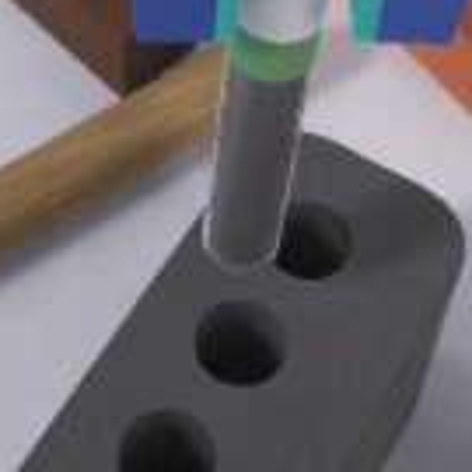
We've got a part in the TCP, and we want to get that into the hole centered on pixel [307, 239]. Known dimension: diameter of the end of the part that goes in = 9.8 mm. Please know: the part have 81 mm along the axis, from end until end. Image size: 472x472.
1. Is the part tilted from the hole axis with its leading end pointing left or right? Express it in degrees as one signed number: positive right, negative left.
-2
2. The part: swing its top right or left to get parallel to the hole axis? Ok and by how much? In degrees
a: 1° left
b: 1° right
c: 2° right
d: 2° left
d
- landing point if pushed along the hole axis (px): (236, 283)
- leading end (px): (240, 243)
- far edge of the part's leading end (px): (244, 214)
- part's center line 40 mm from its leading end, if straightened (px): (258, 56)
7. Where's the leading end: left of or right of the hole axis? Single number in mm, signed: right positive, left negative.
-8.7
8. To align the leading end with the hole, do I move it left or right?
right
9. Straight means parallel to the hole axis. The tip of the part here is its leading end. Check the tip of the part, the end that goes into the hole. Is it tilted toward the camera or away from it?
Toward the camera
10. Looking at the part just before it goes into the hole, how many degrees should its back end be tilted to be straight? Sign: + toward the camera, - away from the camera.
+2°
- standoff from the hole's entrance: 10.5 mm
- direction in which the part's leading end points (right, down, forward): [-0.04, 0.67, 0.74]
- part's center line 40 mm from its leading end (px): (271, 45)
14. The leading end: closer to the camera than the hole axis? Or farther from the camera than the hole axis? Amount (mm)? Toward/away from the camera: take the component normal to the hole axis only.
closer, 8.2 mm
